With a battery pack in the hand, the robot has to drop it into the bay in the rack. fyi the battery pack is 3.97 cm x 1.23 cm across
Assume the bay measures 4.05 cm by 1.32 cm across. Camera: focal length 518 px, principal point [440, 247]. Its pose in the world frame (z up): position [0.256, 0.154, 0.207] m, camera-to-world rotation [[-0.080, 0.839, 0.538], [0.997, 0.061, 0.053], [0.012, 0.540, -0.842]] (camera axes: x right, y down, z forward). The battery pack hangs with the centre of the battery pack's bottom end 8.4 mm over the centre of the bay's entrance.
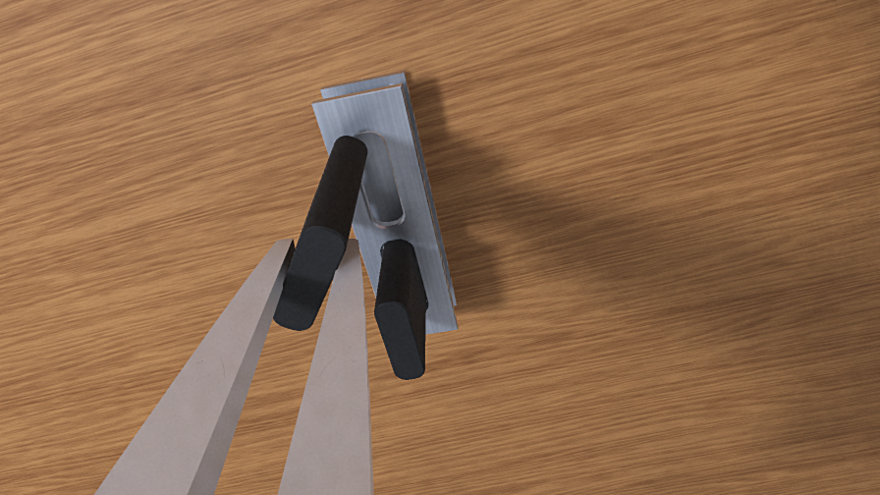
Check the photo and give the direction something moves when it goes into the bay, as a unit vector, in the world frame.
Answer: [0.00, 0.00, -1.00]

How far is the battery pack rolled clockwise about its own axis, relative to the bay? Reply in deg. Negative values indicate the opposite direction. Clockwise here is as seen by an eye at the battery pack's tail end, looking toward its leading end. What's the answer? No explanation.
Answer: 36

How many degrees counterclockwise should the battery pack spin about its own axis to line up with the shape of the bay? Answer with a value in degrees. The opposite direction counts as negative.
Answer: 36

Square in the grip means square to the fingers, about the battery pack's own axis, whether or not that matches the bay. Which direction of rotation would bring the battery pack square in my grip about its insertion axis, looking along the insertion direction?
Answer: Counterclockwise

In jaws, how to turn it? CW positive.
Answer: -25°

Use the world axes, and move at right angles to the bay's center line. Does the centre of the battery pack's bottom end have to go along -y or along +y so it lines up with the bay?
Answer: +y

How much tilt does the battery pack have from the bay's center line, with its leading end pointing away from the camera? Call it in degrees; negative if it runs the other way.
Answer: -3

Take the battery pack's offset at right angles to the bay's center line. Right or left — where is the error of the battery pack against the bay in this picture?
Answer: Left

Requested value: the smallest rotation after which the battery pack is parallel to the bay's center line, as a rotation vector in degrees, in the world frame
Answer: [0, -3, 0]
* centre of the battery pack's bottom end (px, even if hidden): [337, 182]
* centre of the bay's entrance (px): [377, 182]
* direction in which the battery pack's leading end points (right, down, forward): [-0.02, -0.58, 0.81]
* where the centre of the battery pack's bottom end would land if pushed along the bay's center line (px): [341, 172]
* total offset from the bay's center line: 15 mm
